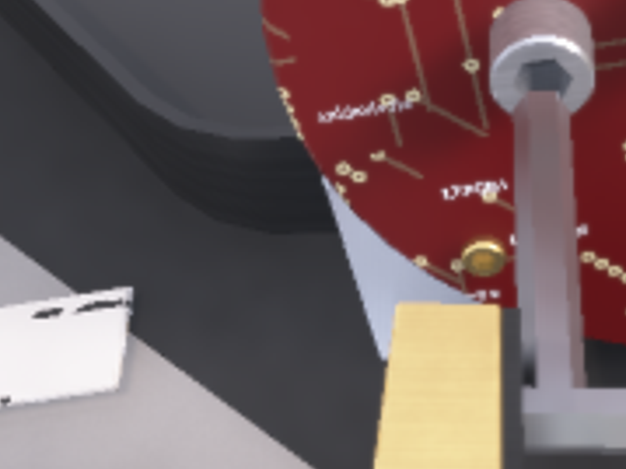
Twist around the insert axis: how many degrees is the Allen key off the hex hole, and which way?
11.9°, clockwise
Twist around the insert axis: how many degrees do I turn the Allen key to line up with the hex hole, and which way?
11.9°, counterclockwise
